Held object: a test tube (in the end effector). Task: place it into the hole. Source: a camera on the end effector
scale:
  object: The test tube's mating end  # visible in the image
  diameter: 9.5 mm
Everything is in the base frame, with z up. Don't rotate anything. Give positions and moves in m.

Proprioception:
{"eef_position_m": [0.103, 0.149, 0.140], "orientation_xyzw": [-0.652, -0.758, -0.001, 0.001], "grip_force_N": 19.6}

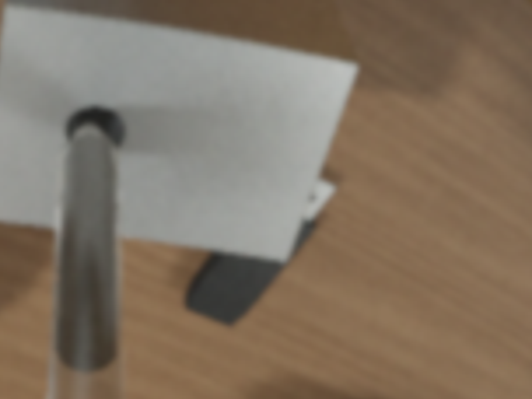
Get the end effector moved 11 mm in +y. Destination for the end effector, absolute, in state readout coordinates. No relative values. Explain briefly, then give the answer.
Now at [0.103, 0.149, 0.140]
Move by [0.000, 0.011, 0.000]
x: 0.103 + 0.000 = 0.103
y: 0.149 + 0.011 = 0.160
z: 0.140 + 0.000 = 0.140
Final answer: [0.103, 0.160, 0.140]
